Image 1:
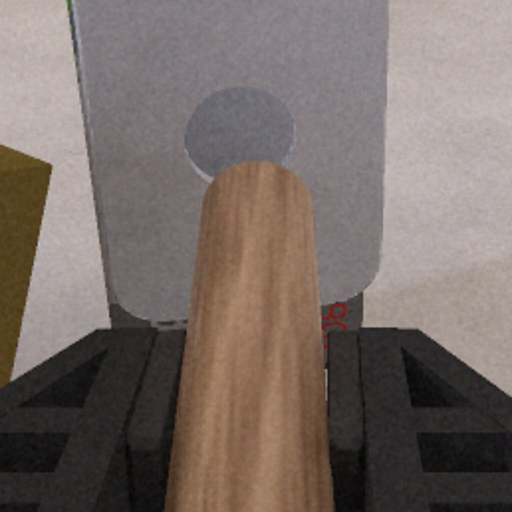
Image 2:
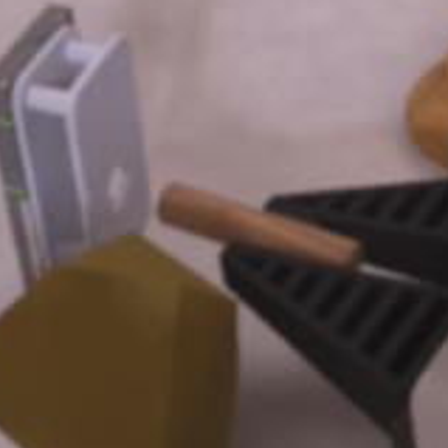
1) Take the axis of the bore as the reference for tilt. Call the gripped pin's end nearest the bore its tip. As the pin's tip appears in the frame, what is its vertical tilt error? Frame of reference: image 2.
Tip tilted up
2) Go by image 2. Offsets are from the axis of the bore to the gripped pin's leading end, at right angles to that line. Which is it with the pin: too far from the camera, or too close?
Too far from the camera, 1 mm.
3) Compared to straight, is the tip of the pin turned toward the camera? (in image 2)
No
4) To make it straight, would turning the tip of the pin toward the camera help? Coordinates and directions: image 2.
Yes
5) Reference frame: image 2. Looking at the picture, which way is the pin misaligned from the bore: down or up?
Down
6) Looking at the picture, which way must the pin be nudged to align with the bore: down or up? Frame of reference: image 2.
Up
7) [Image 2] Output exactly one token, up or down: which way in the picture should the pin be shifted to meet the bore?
up
